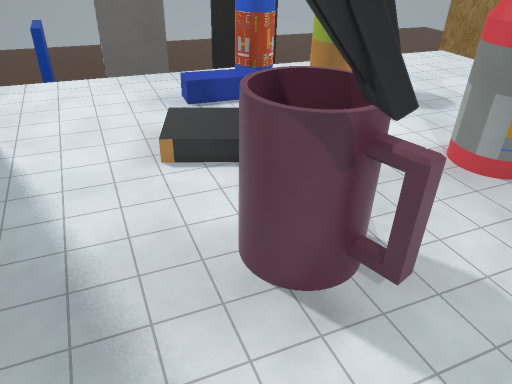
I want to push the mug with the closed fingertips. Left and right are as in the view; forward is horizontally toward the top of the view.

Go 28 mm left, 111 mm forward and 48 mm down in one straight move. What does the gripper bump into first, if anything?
The mug
